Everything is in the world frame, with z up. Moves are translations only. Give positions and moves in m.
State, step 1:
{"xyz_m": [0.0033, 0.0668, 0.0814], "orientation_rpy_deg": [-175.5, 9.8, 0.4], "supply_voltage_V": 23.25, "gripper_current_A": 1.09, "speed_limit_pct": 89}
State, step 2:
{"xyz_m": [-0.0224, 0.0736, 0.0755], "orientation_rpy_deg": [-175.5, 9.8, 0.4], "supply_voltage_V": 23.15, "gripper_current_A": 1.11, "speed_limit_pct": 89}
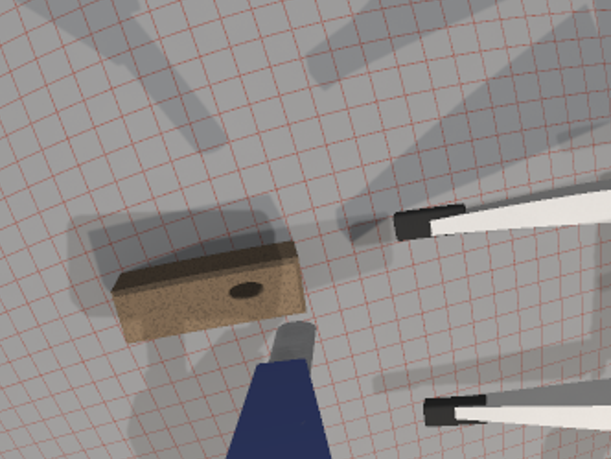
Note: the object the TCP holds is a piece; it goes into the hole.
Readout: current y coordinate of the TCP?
0.0736
